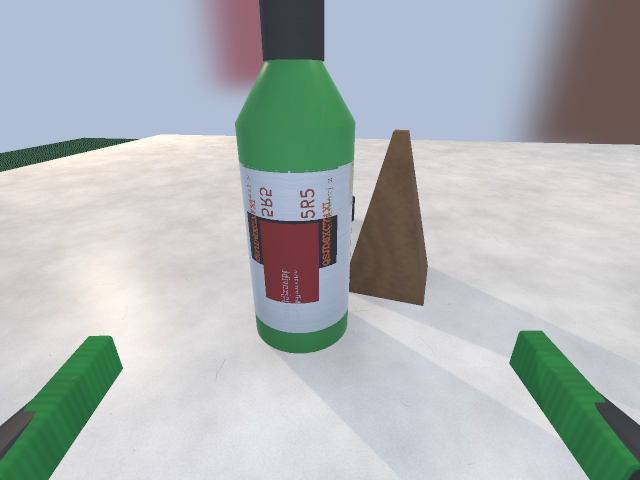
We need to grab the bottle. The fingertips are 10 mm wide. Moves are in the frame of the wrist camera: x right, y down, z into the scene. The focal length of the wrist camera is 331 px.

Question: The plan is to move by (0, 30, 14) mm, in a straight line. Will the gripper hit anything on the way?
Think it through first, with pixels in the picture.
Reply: Path of the gripper's tip: (317, 349) to (317, 429)
Height above the table: 73 mm to 39 mm
Nothing is in the way.
Answer: No

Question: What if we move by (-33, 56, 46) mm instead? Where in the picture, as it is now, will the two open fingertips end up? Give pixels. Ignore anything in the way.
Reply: (107, 449) and (370, 445)

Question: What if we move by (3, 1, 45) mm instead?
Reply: (192, 318) and (456, 315)

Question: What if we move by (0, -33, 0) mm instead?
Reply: (118, 232) and (512, 229)

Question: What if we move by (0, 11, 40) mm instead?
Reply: (180, 344) and (454, 341)

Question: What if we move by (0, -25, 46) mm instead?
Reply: (186, 254) and (448, 251)

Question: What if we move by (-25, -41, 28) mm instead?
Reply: (97, 213) and (401, 211)

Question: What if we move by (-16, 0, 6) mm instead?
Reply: (78, 345) and (449, 340)

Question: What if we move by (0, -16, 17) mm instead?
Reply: (149, 286) and (483, 282)
